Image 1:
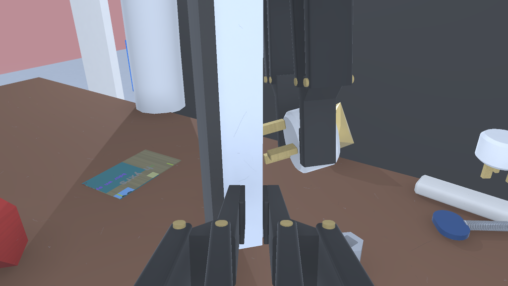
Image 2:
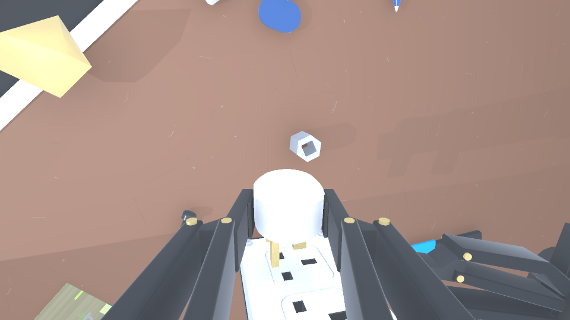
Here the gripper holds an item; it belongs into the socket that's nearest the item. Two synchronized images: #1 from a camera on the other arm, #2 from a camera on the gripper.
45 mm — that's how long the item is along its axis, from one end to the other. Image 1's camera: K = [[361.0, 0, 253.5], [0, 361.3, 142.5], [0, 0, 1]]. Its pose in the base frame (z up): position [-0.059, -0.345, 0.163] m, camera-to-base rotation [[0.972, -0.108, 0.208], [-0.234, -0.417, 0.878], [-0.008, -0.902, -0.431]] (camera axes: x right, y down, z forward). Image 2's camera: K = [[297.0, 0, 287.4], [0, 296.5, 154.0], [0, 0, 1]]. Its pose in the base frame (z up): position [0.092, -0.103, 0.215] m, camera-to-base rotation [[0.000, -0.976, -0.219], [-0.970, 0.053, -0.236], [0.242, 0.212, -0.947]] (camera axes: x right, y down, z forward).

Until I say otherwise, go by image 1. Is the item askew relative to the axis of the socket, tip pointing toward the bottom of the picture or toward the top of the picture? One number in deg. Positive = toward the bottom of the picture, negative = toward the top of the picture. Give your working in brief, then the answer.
Tip at (265, 151)
20 mm back along its center line: (294, 142)
If it were straight, that would be at (294, 147)
The difference has a component of 4.8 px toward the top of the picture
At about 1.51 px/mm, that's 4.8 / 1.51 = 3.2 mm
Its tail end leans asin(3.2 / 20) = 9° that way, so its tip points toward the bottom of the picture
=> 9

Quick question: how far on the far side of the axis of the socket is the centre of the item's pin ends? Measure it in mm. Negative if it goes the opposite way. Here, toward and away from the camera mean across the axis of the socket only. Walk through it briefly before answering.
Image 1: tip at (265, 151), socket at (248, 163)
Image 2: tip at (287, 249), socket at (297, 263)
Let g be the gap along the axis, d the offset away from image 1's camera, and s the offset downward in image 1
s ≈ -6.5 mm
In image 1 it looks 11.7 mm out along the axis: 0.98 g - 0.19 d = 11.7
In image 2 it looks -6.5 mm across the axis (right is positive): -0.98 d + 0.21 s = -6.5
Solving: g = 13.0 mm, d = 5.2 mm
=> 5.2

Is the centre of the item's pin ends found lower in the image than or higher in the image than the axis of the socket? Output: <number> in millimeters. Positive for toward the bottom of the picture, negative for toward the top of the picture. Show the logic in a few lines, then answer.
Tip at (265, 151), socket at (248, 163)
Gap along the axis ≈ 12.9 mm
Pushed straight in, it lands at (246, 153)
Its miss has a component of 10.2 px toward the top of the picture
Scale that way ≈ 1.57 px/mm
Offset = 10.2 / 1.57 = 6.5 mm
=> -6.5
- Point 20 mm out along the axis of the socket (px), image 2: (297, 234)
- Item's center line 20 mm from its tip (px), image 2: (287, 221)
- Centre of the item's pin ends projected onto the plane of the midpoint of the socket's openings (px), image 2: (287, 267)
